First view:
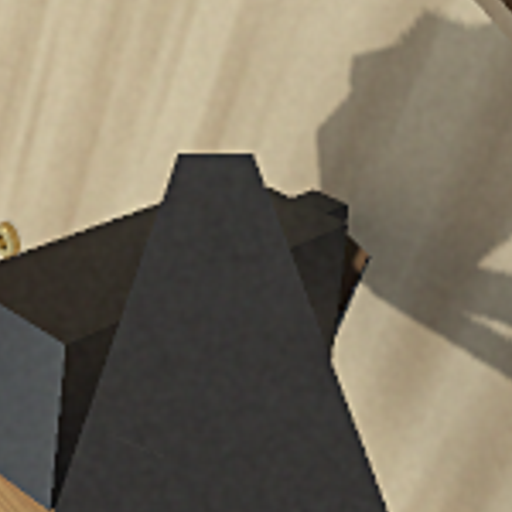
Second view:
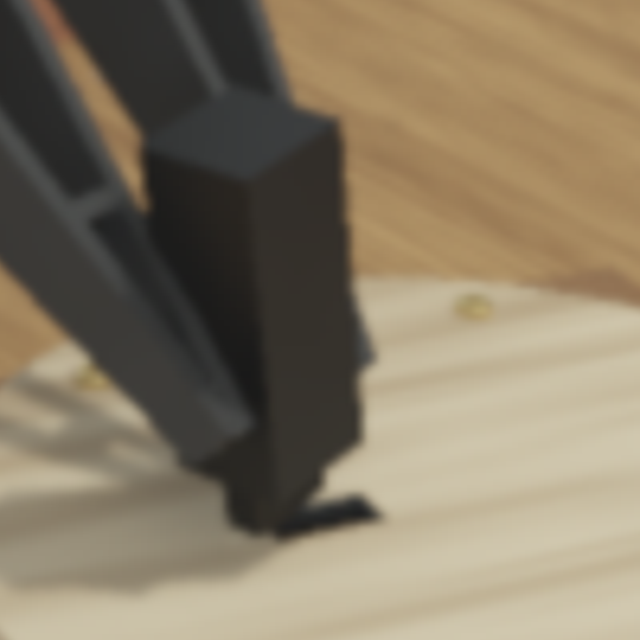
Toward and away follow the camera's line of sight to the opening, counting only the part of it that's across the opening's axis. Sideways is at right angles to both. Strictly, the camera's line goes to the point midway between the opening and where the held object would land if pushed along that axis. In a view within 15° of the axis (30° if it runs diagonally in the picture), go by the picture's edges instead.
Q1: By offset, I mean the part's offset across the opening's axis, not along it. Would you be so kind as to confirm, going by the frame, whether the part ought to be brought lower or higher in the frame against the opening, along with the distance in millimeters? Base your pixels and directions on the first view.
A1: Lower, 3 mm
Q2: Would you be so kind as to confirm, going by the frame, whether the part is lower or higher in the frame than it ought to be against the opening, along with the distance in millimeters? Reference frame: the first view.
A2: Higher, 3 mm
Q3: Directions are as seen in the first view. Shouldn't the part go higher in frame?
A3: No
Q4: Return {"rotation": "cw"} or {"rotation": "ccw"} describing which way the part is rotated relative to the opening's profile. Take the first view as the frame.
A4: {"rotation": "ccw"}
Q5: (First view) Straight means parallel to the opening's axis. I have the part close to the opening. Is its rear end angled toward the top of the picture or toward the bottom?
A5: Top
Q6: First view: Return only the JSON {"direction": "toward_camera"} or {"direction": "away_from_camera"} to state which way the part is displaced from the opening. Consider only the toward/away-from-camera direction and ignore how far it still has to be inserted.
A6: {"direction": "toward_camera"}
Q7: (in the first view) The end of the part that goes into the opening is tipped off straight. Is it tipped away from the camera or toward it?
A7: away
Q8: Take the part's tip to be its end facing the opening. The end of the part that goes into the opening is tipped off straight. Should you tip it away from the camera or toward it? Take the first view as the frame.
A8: toward
